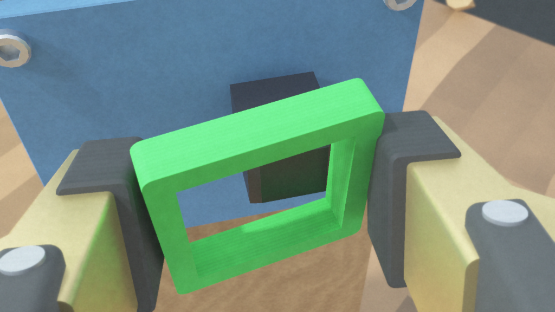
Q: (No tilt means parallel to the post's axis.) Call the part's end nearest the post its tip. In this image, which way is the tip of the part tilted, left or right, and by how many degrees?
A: Left, 7 degrees
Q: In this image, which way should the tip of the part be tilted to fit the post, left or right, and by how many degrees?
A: Right, 7 degrees
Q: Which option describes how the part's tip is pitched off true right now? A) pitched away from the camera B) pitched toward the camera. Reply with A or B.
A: B
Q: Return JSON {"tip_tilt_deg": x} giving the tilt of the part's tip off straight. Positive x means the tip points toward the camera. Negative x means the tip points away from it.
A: {"tip_tilt_deg": 6}
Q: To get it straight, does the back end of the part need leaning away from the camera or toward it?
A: Toward the camera
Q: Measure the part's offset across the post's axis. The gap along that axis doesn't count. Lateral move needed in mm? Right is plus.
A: 7 mm
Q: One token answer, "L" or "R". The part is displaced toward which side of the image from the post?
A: L
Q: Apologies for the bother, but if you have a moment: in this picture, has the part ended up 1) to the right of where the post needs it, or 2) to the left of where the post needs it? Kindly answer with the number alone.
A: 2
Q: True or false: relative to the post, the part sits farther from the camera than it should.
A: False
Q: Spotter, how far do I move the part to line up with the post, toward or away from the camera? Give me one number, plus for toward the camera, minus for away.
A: -8 mm
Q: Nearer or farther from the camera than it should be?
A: nearer
